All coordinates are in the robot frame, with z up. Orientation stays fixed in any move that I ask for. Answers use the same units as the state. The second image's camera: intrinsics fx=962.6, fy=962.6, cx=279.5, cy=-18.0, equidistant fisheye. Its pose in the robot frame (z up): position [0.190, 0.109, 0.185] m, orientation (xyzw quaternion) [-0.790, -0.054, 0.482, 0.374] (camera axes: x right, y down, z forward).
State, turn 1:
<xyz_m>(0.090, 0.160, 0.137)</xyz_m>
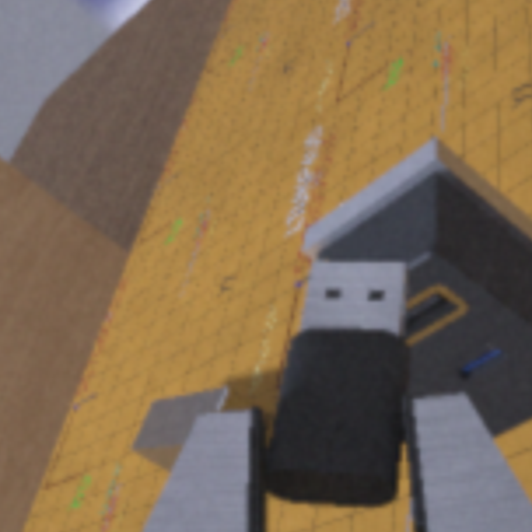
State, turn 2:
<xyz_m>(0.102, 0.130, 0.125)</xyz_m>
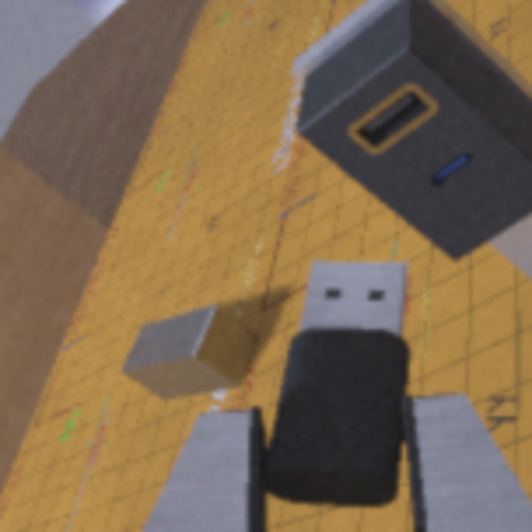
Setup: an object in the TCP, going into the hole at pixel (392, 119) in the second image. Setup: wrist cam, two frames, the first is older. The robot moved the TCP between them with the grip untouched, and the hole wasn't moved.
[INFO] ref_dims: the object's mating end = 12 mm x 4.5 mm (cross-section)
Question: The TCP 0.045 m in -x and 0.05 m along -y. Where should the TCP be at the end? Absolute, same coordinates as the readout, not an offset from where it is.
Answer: (0.057, 0.080, 0.125)

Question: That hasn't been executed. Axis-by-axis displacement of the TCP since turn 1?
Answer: (0.012, -0.030, -0.012)
